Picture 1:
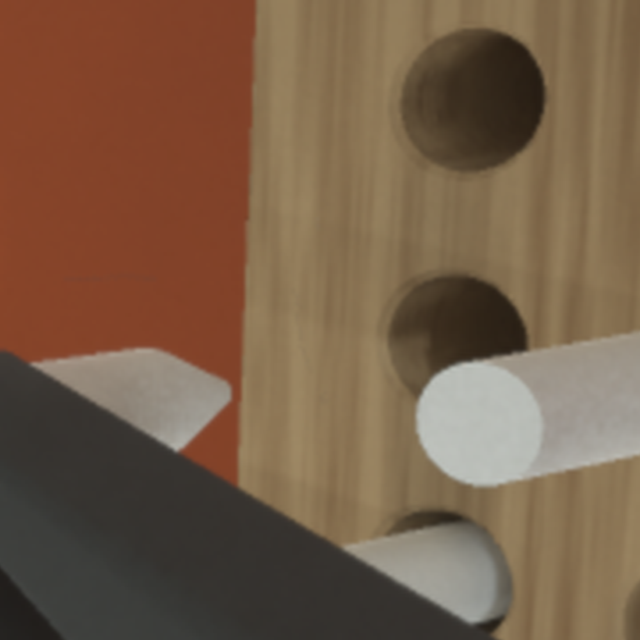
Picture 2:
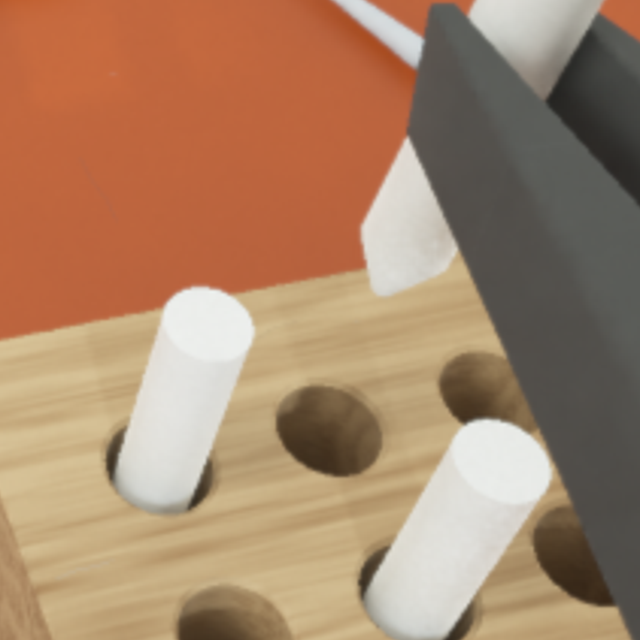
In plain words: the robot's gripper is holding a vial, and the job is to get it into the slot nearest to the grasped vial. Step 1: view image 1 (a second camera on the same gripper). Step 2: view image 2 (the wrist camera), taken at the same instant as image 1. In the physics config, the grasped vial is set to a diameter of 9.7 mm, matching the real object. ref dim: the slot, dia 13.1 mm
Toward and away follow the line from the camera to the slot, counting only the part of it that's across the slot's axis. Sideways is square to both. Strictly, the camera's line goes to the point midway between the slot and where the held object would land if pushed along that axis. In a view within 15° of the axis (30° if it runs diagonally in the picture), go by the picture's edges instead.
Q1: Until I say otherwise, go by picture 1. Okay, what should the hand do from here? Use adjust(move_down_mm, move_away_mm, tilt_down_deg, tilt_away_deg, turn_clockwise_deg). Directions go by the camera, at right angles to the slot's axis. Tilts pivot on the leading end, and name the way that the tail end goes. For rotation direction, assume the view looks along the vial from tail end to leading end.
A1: adjust(-0.6, -1.2, 1, 2, 0)
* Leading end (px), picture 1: (219, 392)
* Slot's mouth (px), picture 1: (450, 345)
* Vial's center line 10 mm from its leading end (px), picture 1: (138, 404)
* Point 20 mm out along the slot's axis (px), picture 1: (297, 372)
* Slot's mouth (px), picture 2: (330, 426)
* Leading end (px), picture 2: (381, 287)
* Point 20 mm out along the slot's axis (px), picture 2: (373, 335)
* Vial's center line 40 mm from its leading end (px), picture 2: (512, 47)
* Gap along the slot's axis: 28.4 mm
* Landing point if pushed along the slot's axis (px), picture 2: (319, 421)
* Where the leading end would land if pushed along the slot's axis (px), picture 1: (440, 353)

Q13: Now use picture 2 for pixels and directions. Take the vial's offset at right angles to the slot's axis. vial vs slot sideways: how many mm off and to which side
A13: 1.3 mm, left

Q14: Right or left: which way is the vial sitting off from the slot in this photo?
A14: left
